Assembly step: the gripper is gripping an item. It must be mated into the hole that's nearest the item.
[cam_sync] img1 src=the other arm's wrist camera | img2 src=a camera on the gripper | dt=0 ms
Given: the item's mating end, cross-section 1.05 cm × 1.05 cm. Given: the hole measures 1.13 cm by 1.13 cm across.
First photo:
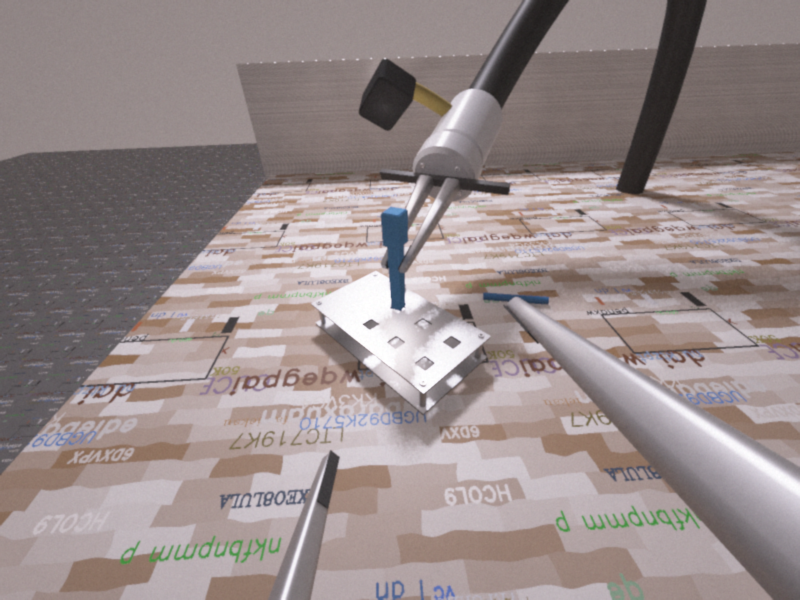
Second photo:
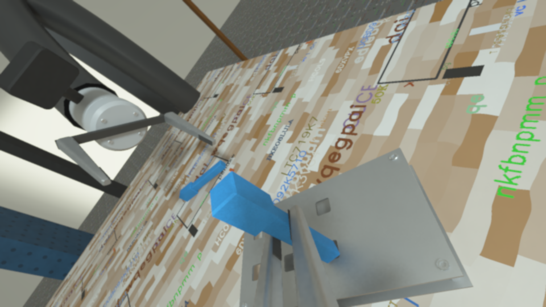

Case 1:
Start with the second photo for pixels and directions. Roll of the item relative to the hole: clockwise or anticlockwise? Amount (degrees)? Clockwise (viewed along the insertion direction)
19° anticlockwise

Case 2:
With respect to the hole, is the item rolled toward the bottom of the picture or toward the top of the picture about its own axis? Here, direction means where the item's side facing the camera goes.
up

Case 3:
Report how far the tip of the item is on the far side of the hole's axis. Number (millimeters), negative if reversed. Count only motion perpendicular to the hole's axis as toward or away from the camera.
-1

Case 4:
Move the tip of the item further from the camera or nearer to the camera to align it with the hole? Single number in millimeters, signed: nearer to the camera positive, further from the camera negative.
-1

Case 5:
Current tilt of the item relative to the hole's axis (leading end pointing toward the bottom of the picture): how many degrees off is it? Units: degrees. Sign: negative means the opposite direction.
0
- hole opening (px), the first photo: [397, 307]
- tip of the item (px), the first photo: [398, 307]
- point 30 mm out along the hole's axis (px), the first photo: [396, 279]
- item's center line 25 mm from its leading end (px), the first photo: [397, 283]
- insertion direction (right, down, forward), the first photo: [0.03, 0.80, 0.59]
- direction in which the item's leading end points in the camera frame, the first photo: [0.03, 0.80, 0.60]
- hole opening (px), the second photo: [330, 250]
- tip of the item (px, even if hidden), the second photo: [330, 252]
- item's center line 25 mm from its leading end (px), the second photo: [307, 239]
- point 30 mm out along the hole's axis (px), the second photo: [302, 235]
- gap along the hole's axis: 0 mm
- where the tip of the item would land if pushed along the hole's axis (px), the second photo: [330, 252]
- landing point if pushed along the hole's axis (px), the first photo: [398, 307]
